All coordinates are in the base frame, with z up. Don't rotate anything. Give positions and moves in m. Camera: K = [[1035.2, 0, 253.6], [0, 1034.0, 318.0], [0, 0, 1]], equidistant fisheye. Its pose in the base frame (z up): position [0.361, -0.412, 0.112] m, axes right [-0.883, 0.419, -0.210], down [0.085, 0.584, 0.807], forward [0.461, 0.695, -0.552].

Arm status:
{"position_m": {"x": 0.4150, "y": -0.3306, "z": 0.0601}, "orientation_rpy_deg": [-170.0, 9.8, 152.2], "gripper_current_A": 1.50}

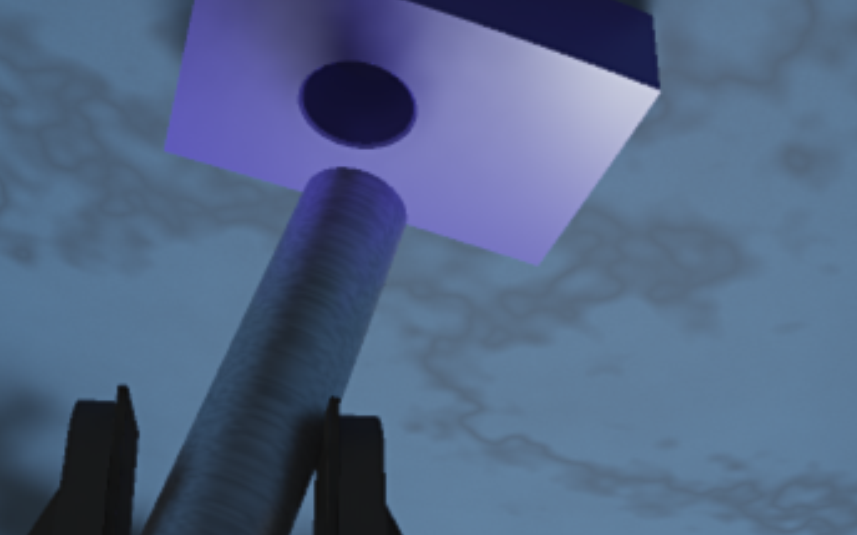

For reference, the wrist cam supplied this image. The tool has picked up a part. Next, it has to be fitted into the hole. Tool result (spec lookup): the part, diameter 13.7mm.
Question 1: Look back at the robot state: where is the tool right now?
{"x": 0.4150, "y": -0.3306, "z": 0.0601}
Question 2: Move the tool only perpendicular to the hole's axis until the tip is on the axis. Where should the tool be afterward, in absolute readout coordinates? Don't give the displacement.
{"x": 0.4136, "y": -0.3383, "z": 0.0601}
